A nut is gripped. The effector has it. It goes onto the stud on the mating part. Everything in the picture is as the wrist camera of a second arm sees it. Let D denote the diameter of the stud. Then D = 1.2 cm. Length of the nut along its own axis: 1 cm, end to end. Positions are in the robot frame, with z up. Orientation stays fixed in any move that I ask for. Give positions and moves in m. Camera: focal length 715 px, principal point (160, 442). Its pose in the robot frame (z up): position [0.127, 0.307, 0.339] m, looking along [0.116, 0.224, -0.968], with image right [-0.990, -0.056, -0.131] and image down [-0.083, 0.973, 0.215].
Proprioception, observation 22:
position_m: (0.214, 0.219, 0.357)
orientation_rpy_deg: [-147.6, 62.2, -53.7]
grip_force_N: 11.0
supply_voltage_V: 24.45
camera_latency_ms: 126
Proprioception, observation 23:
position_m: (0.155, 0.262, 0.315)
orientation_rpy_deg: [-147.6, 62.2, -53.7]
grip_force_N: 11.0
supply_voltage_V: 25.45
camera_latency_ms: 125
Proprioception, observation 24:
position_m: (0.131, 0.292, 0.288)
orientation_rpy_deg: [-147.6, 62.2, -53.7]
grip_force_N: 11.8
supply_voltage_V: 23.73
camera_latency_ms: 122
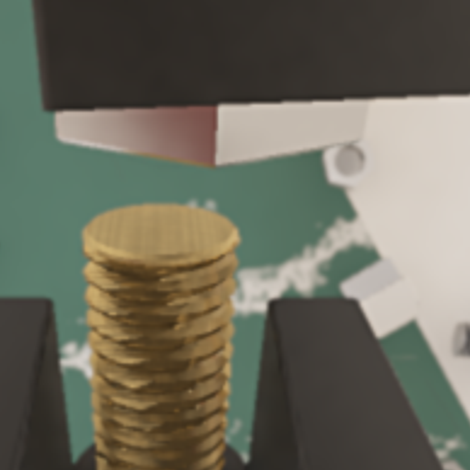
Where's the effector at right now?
(0.131, 0.292, 0.288)

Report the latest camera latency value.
122 ms

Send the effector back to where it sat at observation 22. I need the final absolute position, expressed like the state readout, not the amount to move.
(0.214, 0.219, 0.357)

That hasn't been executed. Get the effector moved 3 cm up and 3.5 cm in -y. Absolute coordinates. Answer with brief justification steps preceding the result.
Now at (0.131, 0.292, 0.288)
Move by (0.000, -0.035, 0.030)
x: 0.131 + 0.000 = 0.131
y: 0.292 - 0.035 = 0.257
z: 0.288 + 0.030 = 0.318
=> (0.131, 0.257, 0.318)

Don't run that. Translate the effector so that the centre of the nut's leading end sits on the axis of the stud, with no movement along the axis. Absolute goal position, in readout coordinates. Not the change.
(0.134, 0.292, 0.289)
